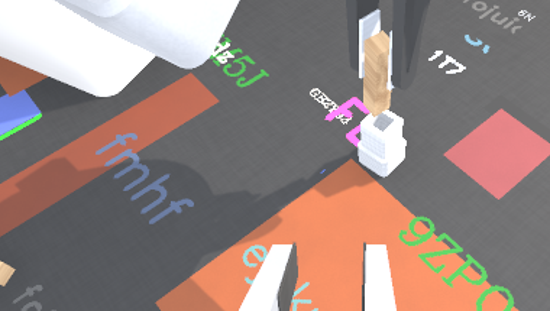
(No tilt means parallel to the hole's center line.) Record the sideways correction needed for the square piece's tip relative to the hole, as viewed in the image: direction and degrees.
Right, 3.0°
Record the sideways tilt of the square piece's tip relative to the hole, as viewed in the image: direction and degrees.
Left, 3.0°
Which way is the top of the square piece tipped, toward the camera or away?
toward
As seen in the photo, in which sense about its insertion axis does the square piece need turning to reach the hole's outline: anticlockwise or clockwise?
anticlockwise
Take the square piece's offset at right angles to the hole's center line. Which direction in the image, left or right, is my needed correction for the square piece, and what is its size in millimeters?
Right, 2.4 mm
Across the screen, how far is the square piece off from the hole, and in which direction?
2.4 mm to the left
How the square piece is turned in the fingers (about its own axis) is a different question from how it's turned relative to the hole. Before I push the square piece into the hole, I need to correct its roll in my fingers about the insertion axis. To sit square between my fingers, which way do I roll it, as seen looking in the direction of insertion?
Counterclockwise
